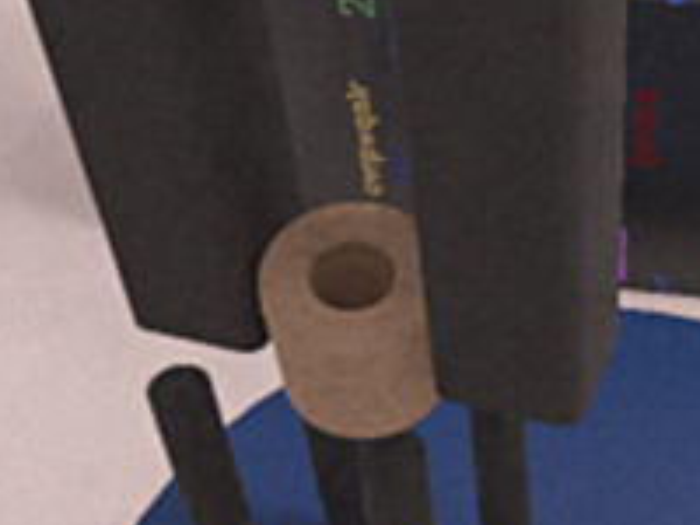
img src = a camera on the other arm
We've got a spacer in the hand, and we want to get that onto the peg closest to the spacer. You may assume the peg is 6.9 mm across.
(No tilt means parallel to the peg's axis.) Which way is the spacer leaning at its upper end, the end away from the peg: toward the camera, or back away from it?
Toward the camera
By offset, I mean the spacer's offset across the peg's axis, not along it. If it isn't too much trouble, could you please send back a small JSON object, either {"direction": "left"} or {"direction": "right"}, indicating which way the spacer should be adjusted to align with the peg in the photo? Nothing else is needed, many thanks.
{"direction": "right"}
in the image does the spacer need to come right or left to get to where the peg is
right
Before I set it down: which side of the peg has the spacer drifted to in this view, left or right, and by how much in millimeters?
Left, 0.9 millimeters
